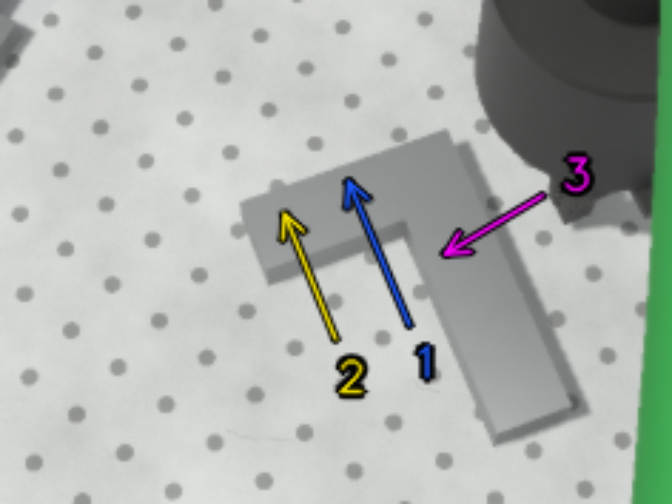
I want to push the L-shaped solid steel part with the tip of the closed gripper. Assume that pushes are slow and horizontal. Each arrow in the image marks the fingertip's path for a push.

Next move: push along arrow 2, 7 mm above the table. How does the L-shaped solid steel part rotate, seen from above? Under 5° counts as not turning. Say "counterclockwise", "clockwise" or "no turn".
clockwise
